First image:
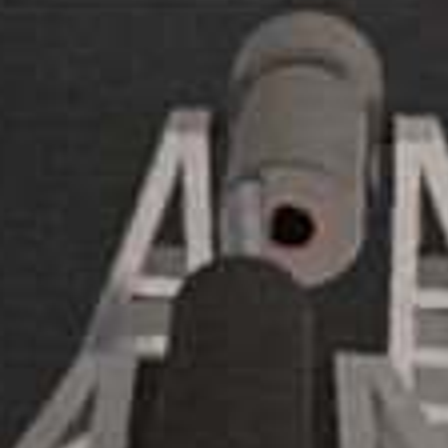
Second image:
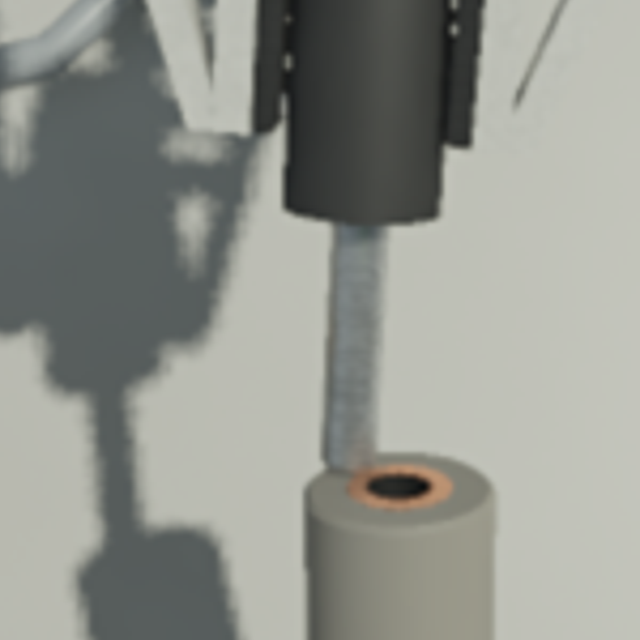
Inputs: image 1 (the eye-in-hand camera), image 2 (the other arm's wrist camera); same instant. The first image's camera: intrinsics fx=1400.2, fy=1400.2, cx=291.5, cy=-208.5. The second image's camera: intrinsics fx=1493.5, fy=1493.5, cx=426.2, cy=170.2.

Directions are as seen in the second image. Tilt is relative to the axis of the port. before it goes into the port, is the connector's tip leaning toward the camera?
yes
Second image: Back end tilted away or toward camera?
away
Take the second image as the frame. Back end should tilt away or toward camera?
toward
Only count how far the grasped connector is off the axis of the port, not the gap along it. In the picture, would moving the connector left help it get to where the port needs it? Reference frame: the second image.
No
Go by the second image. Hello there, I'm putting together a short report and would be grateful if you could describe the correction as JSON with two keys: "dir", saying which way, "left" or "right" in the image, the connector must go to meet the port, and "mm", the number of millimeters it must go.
{"dir": "right", "mm": 3.5}
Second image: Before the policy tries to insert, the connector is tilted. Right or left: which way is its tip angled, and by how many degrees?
Left, 3.5 degrees
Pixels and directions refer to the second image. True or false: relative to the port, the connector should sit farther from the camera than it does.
False
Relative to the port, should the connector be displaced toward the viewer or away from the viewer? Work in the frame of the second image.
Toward the viewer
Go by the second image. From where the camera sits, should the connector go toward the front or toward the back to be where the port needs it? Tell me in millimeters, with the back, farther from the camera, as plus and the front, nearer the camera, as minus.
-3.0 mm
